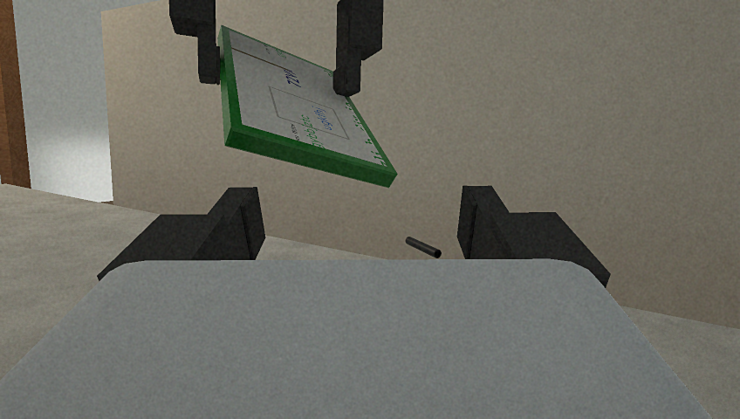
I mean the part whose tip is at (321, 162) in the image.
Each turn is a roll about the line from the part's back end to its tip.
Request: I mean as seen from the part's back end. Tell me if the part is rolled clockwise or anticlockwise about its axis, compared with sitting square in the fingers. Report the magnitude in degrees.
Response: anticlockwise, 14.7°
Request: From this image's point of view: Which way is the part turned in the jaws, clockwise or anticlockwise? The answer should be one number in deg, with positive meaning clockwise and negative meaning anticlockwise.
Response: 14.7
